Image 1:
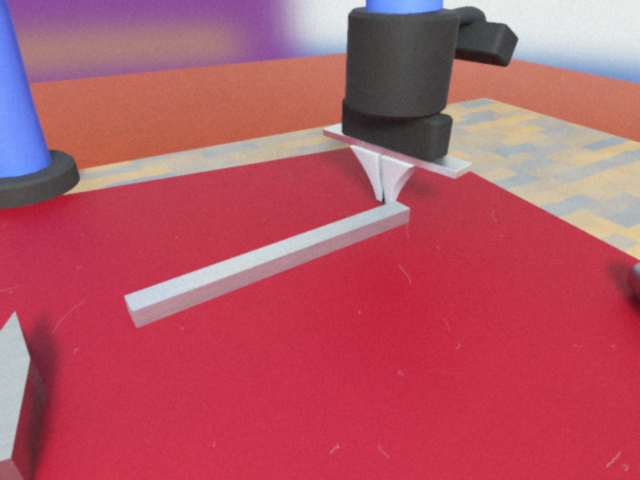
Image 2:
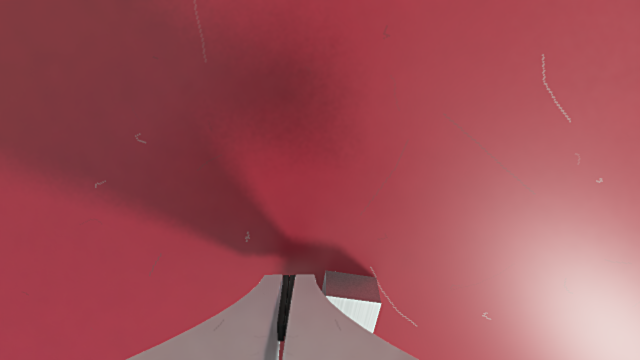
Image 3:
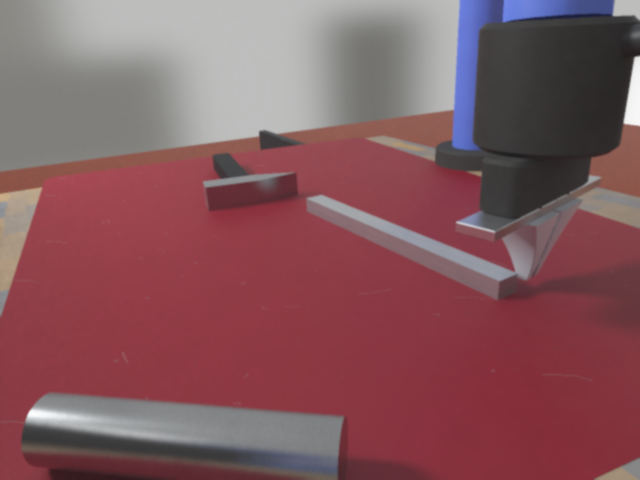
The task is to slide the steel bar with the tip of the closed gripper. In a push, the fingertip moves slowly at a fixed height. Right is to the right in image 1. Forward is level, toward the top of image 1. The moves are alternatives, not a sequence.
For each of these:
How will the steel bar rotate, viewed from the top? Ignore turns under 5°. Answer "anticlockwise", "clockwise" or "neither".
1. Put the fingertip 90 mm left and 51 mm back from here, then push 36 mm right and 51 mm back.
clockwise
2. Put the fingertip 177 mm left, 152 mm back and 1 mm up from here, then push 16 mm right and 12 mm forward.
neither
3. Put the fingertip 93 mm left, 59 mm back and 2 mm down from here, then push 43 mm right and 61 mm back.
anticlockwise
